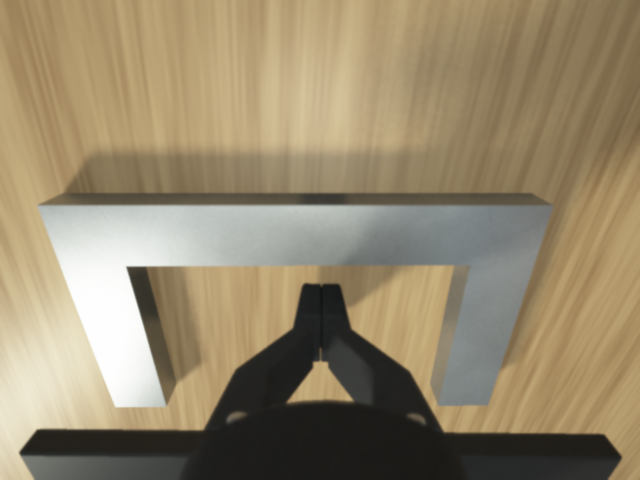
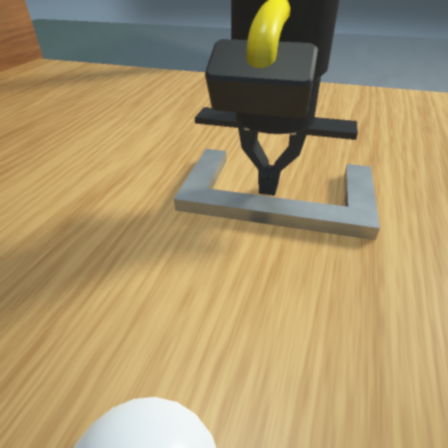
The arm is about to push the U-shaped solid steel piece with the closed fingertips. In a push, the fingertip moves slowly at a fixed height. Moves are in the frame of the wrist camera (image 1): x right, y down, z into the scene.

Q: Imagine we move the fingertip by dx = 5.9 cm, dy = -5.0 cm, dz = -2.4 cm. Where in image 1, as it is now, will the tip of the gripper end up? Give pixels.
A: (503, 165)

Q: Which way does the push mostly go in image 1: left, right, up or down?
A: right

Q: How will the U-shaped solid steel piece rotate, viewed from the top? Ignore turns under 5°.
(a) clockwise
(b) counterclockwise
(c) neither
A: b

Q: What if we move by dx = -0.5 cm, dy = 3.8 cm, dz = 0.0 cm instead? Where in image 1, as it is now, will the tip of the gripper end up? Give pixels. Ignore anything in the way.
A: (307, 399)

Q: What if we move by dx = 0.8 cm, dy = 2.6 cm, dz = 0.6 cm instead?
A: (338, 365)
